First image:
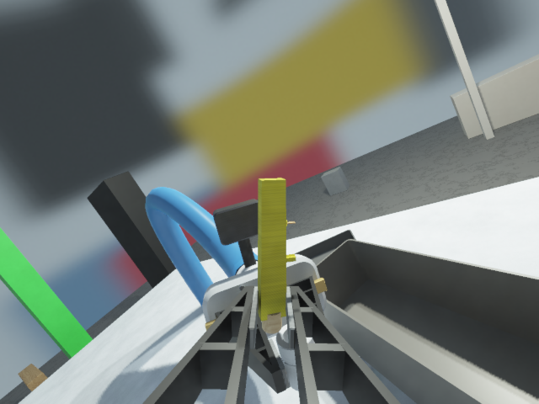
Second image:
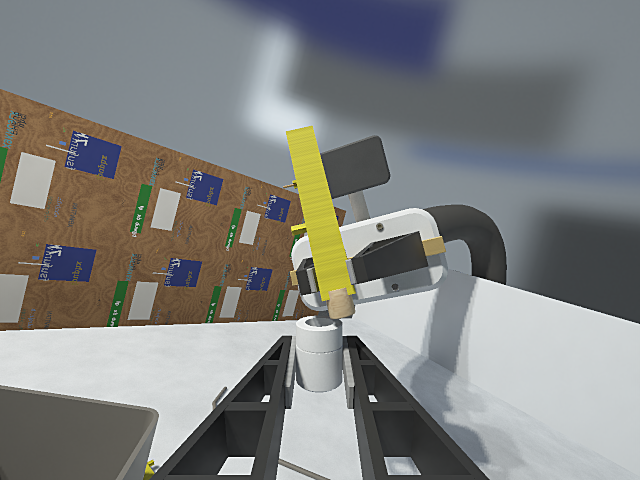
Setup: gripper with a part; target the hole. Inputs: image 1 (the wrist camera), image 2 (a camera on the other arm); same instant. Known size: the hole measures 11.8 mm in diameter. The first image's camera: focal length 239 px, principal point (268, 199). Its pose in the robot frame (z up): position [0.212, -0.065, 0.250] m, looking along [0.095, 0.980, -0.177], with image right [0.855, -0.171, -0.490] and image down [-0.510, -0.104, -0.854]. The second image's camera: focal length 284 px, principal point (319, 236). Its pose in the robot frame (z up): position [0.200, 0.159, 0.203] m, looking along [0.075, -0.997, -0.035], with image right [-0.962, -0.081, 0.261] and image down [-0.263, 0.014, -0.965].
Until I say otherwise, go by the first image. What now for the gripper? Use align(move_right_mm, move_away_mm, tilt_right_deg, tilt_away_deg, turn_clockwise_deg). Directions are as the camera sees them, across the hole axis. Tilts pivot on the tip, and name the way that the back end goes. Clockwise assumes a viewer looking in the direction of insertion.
align(9.8, -4.5, -14, 4, 0)
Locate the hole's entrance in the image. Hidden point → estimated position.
(294, 334)
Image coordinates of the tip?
(271, 326)
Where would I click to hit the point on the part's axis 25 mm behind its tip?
(271, 282)
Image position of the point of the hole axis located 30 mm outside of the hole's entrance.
(279, 280)
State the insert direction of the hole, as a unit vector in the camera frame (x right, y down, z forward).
[0.25, 0.96, 0.15]
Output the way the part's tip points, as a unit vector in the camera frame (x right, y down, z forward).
[0.00, 0.98, 0.19]
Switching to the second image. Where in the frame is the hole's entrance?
(319, 322)
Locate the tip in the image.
(342, 315)
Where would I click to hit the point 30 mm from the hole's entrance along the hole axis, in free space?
(319, 248)
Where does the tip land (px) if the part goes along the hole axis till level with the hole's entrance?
(342, 326)
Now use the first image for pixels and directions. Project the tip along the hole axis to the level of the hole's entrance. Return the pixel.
(274, 334)
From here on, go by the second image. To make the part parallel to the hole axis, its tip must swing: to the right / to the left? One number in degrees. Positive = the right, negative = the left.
-13
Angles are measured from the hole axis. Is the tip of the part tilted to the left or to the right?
The tip is tilted to the right.
